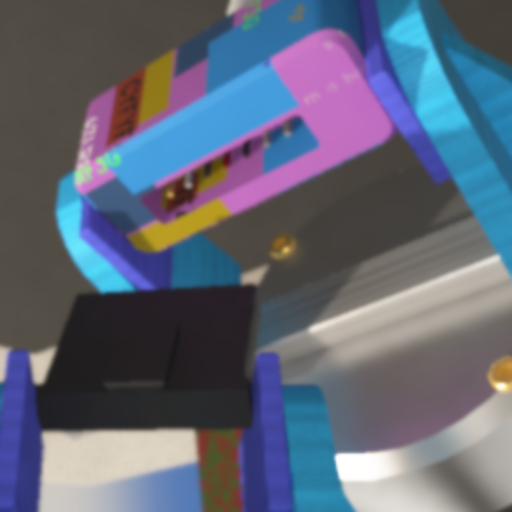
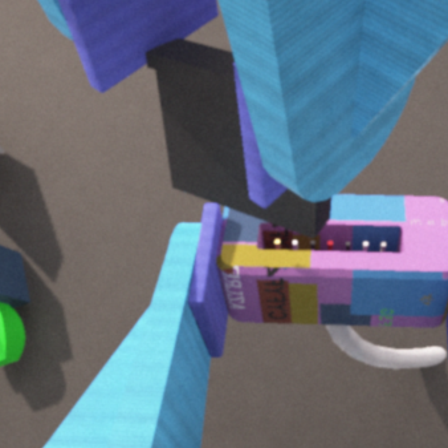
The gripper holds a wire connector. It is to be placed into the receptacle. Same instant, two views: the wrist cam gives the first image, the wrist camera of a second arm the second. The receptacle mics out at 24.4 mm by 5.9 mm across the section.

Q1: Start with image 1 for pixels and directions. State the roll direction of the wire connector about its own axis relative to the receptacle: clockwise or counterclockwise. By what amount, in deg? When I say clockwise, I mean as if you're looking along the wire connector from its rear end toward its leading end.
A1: Clockwise, 24.9°

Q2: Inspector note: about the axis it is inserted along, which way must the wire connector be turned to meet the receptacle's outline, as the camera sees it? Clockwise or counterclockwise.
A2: counterclockwise

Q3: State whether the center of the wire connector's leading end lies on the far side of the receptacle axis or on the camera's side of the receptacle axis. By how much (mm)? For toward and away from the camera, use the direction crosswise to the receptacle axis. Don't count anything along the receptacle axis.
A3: Far side, 11.0 mm

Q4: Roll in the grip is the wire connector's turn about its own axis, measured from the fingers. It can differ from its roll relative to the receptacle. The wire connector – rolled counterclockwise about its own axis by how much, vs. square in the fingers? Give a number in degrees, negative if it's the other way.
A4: 11.2

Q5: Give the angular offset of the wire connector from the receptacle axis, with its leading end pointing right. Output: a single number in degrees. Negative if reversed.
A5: 5.1

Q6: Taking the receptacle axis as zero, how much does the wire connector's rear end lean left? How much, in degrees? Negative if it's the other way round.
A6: 5.1

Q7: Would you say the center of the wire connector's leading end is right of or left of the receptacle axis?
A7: Left

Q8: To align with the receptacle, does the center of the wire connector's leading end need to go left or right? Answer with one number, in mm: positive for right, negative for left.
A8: 6.3

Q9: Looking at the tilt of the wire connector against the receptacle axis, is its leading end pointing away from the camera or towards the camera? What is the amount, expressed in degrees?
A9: Away, 10.6°

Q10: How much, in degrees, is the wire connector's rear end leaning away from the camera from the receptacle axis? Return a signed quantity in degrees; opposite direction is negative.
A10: -10.6
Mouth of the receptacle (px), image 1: (226, 173)
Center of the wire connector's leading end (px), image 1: (167, 304)
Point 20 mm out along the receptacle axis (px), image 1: (220, 285)
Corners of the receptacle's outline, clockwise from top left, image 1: (137, 198), (298, 112), (322, 145), (163, 225)
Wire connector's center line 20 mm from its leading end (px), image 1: (141, 406)
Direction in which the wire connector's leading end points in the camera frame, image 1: [0.20, -0.66, 0.72]
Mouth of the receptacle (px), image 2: (330, 237)
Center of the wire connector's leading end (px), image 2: (249, 203)
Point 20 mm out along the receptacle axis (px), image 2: (331, 148)
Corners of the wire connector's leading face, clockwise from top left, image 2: (170, 188), (192, 170), (331, 218), (314, 240)
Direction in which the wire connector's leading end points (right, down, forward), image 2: [-0.04, 0.75, 0.66]
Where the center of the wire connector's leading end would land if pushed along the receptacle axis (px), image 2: (257, 259)
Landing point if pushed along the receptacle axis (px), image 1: (174, 233)

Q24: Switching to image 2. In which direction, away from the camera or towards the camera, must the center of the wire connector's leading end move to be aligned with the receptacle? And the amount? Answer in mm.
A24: Away, 3.5 mm

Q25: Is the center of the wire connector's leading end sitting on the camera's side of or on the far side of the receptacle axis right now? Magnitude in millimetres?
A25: Camera's side, 3.5 mm
